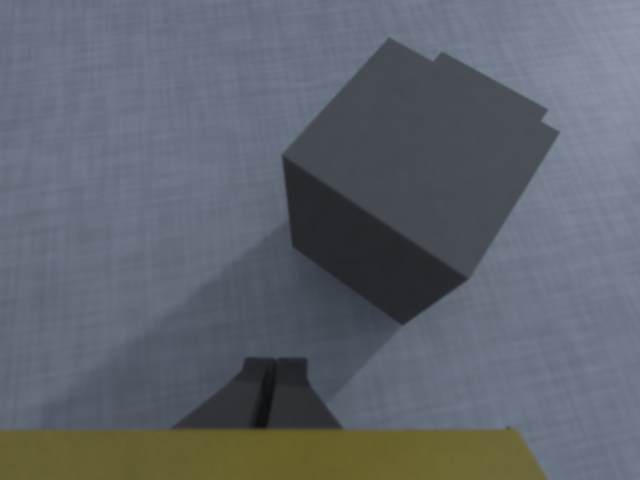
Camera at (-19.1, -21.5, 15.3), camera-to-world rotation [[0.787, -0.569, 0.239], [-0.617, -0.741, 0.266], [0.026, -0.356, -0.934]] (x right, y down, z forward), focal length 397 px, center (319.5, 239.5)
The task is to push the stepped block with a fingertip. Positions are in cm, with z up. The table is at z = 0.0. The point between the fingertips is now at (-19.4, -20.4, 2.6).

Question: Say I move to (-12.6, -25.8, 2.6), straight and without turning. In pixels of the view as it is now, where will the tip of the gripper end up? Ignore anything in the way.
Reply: (559, 370)

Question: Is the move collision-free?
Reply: Yes

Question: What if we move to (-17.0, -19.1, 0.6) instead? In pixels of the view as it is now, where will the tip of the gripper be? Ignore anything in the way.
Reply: (313, 300)

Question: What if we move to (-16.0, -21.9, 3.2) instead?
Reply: (397, 332)
